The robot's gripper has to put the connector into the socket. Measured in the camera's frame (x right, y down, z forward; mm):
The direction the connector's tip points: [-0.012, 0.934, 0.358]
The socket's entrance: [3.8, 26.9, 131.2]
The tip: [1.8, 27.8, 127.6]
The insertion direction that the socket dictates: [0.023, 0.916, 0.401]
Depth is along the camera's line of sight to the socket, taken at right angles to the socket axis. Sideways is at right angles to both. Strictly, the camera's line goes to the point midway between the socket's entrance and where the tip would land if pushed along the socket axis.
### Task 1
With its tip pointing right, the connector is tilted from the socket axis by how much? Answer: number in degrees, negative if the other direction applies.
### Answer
-2.0
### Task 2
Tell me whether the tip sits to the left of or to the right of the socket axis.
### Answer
left
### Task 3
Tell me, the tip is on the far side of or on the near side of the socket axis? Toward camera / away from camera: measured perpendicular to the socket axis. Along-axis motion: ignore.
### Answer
near side
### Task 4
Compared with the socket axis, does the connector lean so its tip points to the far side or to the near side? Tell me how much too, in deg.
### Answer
near side, 2.7 degrees
